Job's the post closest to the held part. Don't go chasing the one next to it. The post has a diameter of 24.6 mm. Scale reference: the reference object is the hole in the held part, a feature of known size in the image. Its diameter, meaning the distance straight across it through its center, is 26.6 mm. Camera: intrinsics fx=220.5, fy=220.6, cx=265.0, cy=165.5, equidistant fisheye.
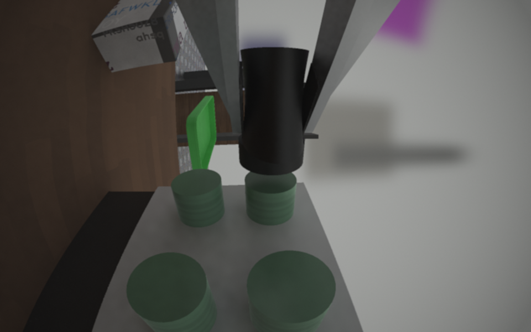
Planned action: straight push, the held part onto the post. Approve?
Yes. It's lined up and straight, so guide it straight on.
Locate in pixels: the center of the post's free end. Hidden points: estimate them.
(270, 178)
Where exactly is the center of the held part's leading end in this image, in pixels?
(271, 159)
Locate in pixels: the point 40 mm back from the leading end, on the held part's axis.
(272, 68)
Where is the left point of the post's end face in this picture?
(244, 178)
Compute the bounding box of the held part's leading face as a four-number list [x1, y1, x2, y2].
[239, 147, 302, 175]
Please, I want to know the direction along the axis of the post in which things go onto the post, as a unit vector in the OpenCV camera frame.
[-0.01, 0.89, 0.46]
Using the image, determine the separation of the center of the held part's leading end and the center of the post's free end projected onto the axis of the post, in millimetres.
9.9 mm
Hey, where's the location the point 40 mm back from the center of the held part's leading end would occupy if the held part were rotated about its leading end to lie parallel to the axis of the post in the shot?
(272, 68)
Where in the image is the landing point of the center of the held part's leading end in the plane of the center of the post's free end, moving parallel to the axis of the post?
(270, 178)
